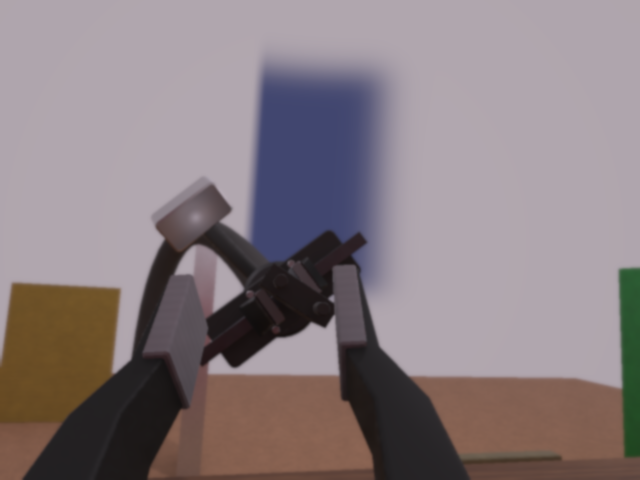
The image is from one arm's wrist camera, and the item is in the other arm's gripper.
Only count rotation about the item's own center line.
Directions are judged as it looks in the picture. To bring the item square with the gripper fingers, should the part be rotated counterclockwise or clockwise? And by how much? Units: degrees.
20° clockwise

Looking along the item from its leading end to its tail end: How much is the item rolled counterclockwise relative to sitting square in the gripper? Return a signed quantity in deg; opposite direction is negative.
20

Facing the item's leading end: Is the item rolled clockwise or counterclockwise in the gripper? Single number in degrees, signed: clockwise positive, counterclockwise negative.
-20

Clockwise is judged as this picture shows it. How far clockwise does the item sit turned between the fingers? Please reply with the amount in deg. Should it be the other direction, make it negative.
-20
